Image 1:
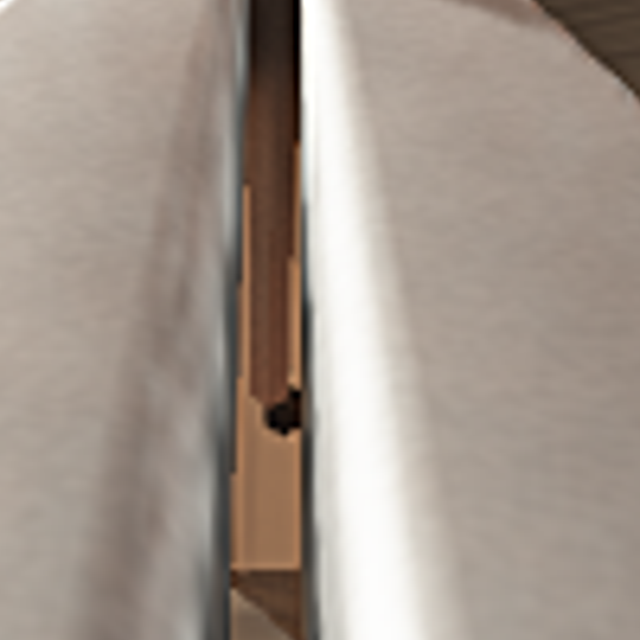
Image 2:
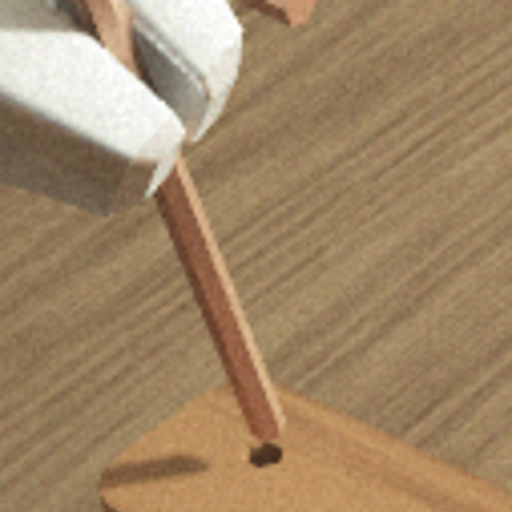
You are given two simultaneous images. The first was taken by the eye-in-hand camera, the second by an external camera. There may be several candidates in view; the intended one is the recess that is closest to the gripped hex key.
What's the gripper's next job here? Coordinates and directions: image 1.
Swing the gripped hex key's back end 19.9 degrees left and 2.9 degrees toward the bottom of the picture, pivoting on its tip. Shift the gripped hex key 0.001 m toward the bottom of the picture. Then push it straight in.

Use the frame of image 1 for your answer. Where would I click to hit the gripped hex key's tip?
[269, 385]

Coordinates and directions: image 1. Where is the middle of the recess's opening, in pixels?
[286, 410]

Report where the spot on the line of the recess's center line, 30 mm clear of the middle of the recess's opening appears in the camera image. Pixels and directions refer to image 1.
[133, 242]

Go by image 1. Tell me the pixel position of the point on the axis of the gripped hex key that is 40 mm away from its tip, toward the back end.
[272, 85]

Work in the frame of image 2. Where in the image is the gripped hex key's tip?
[268, 428]

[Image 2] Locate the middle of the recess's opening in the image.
[263, 454]

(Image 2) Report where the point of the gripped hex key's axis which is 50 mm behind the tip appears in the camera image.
[120, 58]

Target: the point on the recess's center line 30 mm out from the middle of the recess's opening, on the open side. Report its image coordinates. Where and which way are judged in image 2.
[238, 169]

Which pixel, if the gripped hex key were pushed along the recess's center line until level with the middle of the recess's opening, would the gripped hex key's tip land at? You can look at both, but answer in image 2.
[271, 455]

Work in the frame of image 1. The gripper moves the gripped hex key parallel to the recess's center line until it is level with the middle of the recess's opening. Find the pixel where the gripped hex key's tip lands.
[282, 400]
